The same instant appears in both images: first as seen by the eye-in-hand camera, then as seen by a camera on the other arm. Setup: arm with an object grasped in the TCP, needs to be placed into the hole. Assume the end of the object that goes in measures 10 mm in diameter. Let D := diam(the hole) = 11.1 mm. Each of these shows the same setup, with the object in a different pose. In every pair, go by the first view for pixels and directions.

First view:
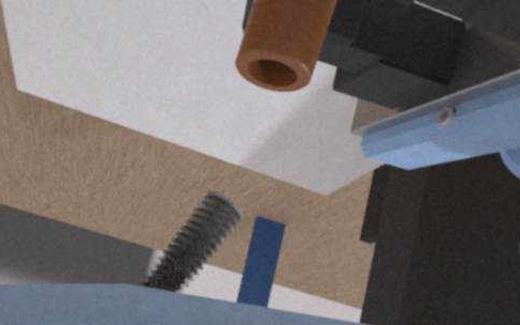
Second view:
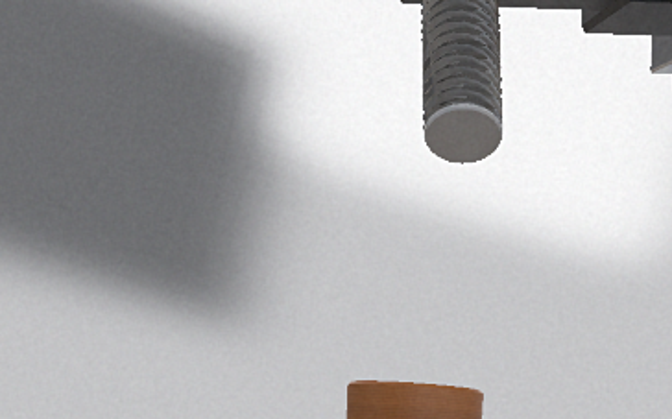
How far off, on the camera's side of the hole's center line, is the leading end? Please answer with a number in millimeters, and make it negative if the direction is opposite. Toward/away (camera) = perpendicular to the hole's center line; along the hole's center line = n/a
+4.7

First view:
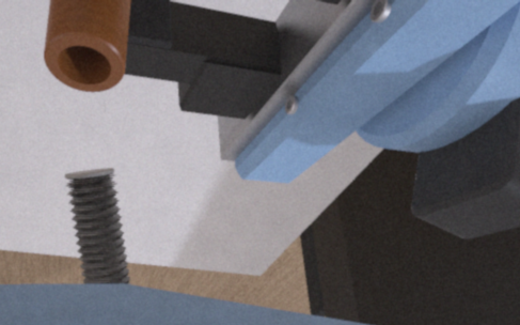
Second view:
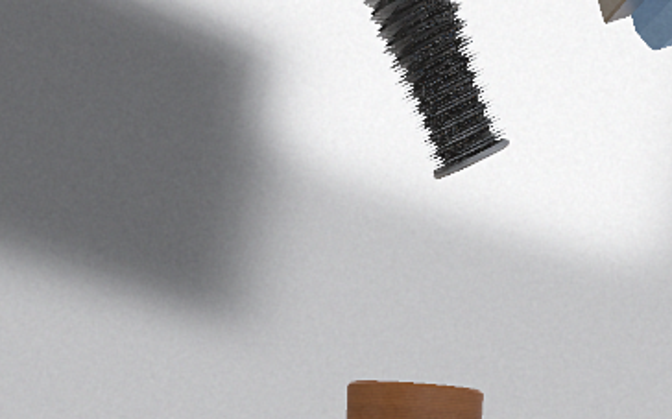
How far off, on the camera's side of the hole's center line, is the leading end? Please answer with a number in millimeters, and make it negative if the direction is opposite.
+4.9

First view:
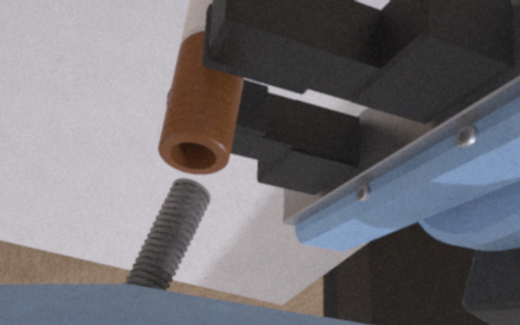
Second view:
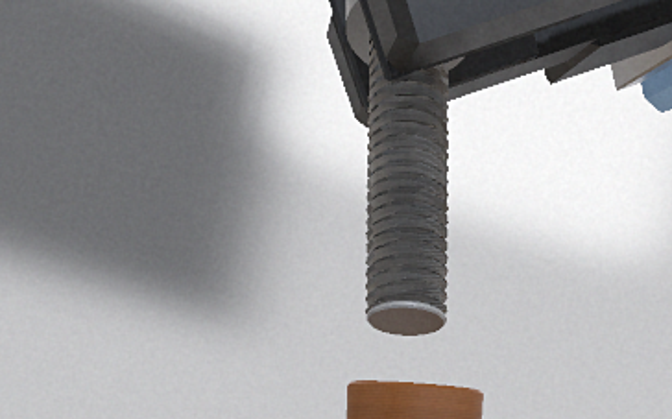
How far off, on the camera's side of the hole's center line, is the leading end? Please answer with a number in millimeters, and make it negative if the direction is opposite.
-2.0
